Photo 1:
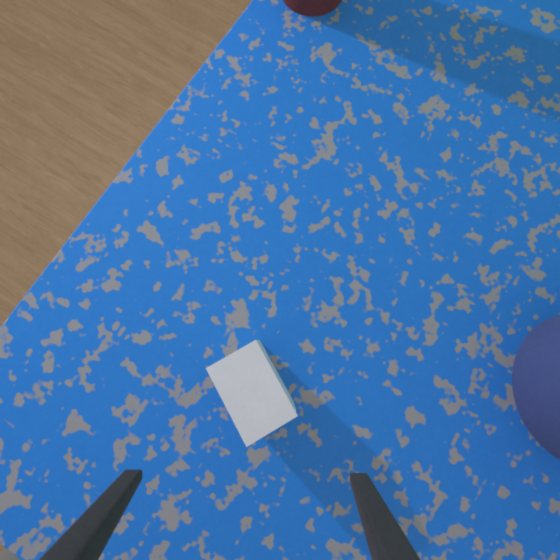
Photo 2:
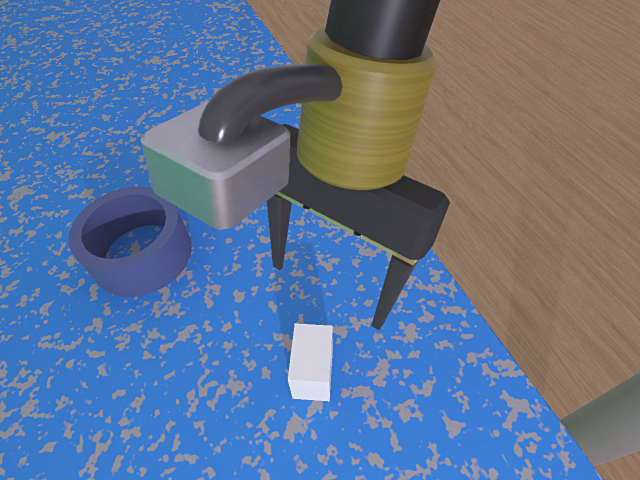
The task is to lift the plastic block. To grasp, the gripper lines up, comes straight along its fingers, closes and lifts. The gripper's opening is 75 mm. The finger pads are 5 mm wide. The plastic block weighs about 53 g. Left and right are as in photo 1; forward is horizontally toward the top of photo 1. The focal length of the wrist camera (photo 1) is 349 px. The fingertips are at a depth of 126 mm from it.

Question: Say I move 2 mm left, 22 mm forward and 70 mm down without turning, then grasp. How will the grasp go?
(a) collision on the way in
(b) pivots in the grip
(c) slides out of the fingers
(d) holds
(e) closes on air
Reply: d

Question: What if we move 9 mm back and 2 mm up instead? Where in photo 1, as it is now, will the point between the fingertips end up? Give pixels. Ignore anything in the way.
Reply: (245, 506)

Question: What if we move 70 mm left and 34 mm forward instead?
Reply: (61, 377)

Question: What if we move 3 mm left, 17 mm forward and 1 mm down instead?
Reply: (240, 426)

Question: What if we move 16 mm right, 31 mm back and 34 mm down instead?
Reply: (287, 524)

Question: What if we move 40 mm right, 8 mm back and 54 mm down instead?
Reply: (334, 452)

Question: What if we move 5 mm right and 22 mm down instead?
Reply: (263, 456)
